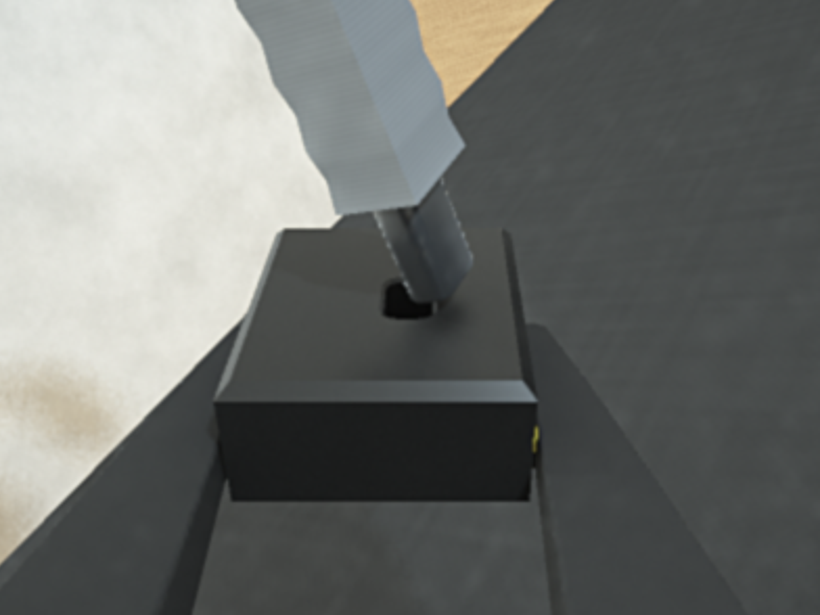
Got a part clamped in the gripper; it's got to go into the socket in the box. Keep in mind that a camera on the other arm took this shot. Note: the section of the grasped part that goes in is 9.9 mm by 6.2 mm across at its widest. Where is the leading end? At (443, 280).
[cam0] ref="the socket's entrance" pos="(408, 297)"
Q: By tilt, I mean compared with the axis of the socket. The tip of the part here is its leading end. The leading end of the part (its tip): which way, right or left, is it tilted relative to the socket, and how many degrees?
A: Right, 20°

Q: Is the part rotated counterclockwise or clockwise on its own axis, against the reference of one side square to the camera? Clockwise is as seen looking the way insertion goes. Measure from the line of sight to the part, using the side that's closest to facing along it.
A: clockwise

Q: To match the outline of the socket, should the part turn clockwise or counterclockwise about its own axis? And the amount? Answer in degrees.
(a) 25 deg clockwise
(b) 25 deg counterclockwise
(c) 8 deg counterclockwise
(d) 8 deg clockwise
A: b
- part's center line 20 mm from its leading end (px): (384, 140)
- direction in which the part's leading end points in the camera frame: [0.34, 0.78, 0.52]
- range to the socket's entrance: 11.1 cm
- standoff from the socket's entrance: 2.4 mm
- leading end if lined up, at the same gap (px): (408, 281)
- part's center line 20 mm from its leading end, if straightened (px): (444, 128)
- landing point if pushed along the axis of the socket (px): (443, 296)
